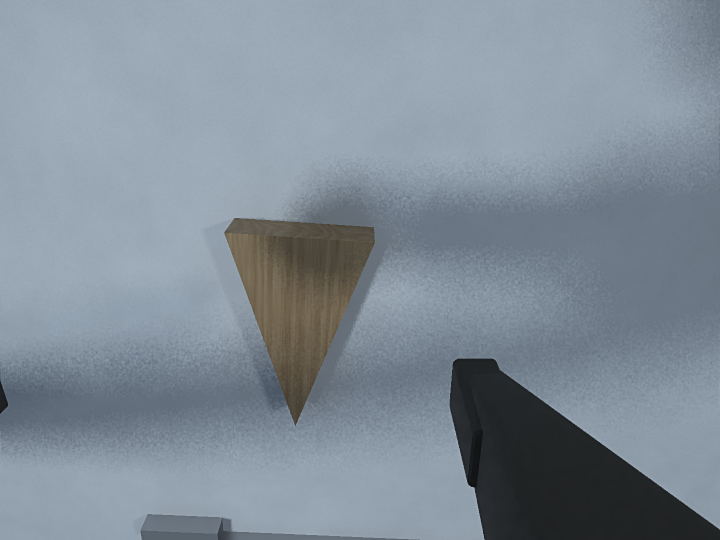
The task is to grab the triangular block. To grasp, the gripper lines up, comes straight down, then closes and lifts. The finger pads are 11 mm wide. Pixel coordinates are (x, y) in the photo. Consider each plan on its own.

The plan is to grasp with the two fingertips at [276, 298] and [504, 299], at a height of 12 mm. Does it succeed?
No

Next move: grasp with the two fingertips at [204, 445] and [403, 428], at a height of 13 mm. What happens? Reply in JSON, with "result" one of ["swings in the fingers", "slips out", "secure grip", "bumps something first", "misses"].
{"result": "misses"}

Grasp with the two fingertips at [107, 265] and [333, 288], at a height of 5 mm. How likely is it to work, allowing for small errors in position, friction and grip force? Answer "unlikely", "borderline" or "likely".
unlikely
